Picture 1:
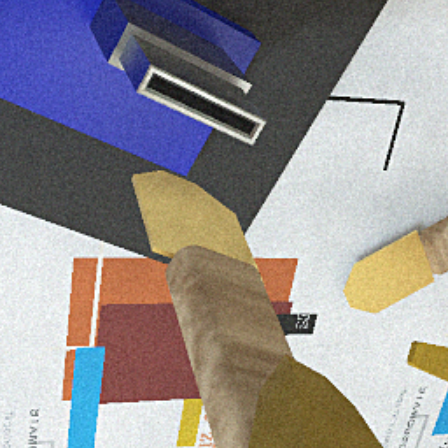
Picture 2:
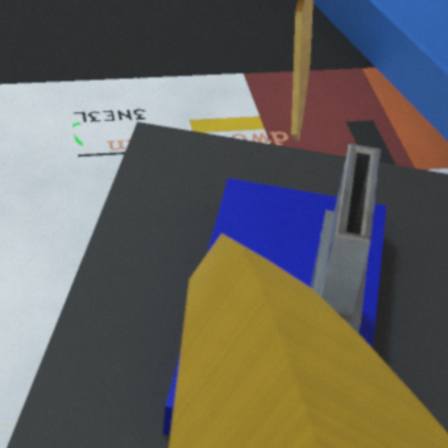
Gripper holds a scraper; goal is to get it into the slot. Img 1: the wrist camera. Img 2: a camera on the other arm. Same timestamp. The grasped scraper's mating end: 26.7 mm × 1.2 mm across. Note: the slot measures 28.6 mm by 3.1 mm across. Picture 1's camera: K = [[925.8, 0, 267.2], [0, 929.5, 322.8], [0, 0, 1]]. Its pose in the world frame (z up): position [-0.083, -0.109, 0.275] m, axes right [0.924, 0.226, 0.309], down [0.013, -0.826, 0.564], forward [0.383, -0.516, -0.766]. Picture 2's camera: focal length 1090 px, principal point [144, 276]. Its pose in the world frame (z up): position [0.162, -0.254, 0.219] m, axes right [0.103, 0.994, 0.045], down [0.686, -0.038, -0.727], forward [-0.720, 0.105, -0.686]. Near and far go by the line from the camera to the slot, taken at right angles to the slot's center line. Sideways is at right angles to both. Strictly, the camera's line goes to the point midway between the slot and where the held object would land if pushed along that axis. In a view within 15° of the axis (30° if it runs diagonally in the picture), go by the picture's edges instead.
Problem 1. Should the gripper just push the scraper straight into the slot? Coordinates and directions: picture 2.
No. Tilt the scraper's back end 6° to the right, pivoting on its tip. Shift the scraper 14.8 mm to the right and 1.9 mm nearer to the camera. Then push it straight in.

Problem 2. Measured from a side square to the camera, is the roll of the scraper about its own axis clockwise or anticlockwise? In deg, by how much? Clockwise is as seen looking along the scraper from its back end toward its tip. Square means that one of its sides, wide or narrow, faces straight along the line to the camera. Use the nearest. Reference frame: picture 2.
Clockwise, 4°
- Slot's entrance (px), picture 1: [204, 107]
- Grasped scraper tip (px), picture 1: [178, 178]
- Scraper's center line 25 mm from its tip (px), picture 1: [200, 241]
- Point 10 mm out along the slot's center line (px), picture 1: [215, 124]
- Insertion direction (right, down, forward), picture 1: [-0.31, -0.56, 0.77]
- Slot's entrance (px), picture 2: [359, 189]
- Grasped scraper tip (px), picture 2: [299, 129]
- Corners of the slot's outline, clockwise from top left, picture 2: [357, 149], [371, 151], [361, 232], [346, 230]
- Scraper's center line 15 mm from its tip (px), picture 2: [302, 67]
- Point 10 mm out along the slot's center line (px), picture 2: [368, 151]
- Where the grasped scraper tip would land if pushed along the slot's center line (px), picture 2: [292, 171]
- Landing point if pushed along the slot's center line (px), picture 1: [167, 157]
